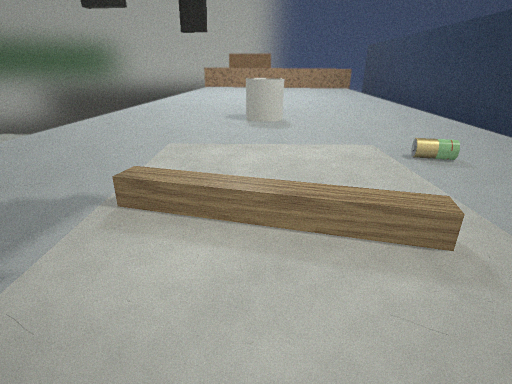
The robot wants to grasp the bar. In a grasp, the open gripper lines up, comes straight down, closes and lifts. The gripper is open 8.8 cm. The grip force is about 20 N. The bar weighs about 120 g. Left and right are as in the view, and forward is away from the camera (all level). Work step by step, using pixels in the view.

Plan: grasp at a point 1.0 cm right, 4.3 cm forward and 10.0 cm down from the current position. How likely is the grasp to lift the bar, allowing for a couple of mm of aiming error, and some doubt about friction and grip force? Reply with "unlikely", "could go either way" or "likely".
Open fingertips: (180, 194) and (220, 158)
Their height above the table: 3.2 cm
Way in: clear.
Between the pads: nothing. They close 0.5 cm short of it.
Answer: unlikely
